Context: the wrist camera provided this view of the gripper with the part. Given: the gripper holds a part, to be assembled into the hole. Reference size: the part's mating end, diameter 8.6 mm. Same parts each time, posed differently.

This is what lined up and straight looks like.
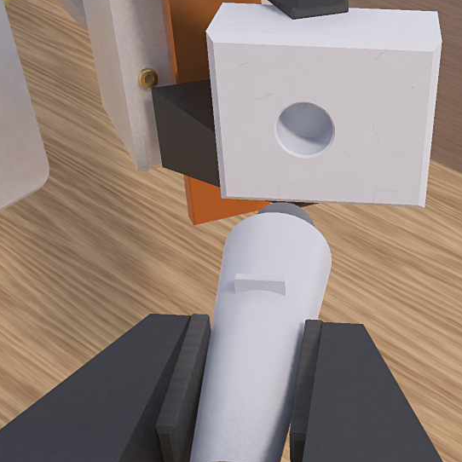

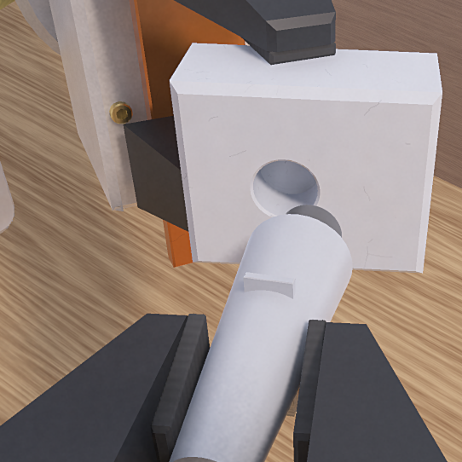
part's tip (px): (311, 230)
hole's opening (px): (285, 190)
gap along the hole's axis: 10 mm

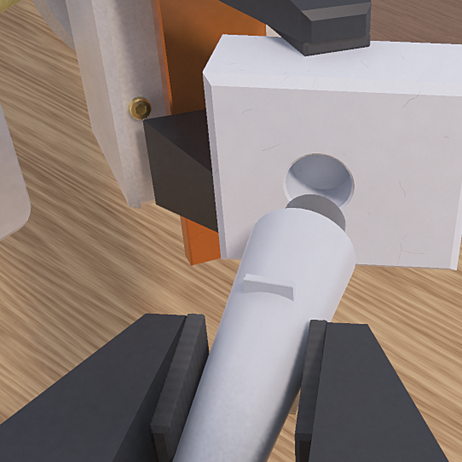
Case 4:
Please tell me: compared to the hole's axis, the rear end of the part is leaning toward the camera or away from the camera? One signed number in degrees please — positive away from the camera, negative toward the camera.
5.8
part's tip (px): (315, 219)
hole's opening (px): (318, 185)
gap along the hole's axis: 9 mm
